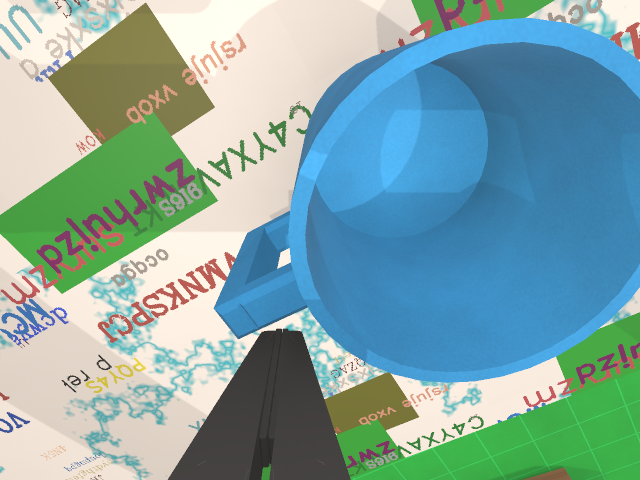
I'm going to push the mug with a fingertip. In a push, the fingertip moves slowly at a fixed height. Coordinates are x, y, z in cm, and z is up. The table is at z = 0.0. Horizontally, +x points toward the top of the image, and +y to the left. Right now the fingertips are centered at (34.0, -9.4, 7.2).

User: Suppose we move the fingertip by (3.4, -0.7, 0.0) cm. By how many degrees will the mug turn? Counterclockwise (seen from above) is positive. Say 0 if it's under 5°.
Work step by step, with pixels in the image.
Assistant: The push goes from (283, 341) to (305, 231).
In the image, it goes mostly up.
The center of mass is at (402, 186). Projected to the push's height, it's at (431, 225).
The push's line passes left of the center of mass.
Pushing up, left of the center of mass, turns it clockwise.
Answer: -27
